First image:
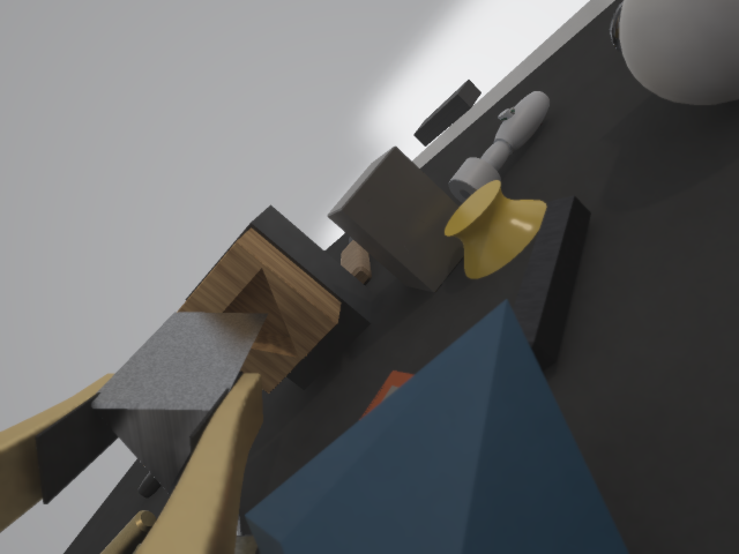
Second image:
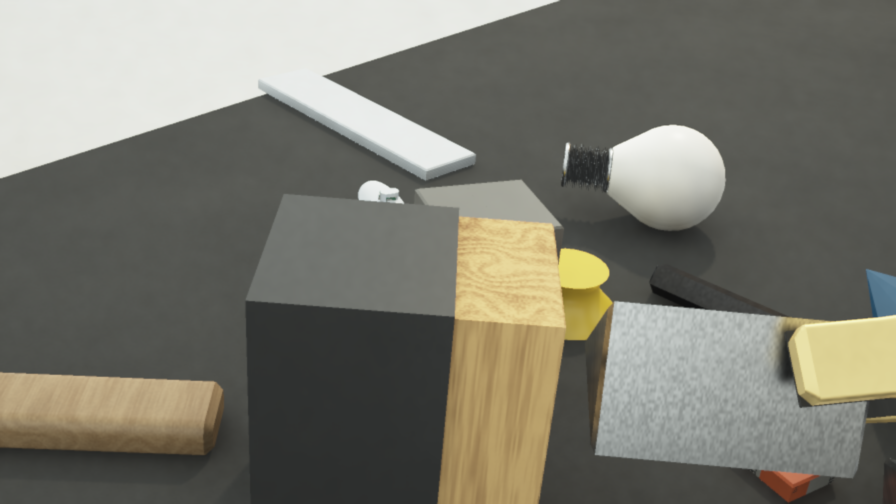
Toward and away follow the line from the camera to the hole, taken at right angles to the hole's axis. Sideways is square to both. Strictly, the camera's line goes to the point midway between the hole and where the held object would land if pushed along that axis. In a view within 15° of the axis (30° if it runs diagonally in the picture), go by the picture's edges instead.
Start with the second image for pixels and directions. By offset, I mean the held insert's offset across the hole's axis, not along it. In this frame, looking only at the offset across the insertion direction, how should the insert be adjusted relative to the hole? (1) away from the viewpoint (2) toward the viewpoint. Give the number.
1

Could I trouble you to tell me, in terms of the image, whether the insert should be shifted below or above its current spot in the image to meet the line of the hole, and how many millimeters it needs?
Below, 0.7 mm
